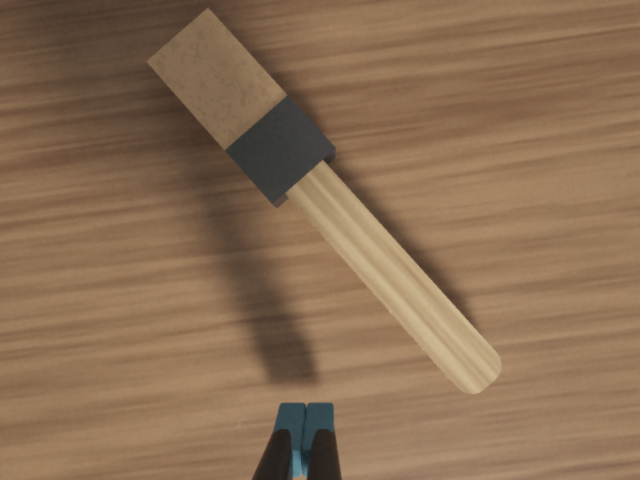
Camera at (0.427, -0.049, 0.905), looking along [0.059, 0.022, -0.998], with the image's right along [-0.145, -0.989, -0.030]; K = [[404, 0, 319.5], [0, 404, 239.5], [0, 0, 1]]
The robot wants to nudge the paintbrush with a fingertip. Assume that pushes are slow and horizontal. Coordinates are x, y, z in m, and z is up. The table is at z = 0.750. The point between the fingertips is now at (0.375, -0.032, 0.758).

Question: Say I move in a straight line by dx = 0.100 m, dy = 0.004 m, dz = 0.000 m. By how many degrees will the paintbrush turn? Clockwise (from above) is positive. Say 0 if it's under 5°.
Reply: 11

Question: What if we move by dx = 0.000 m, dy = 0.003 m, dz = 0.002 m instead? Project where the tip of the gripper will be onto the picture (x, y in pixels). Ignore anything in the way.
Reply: (297, 417)
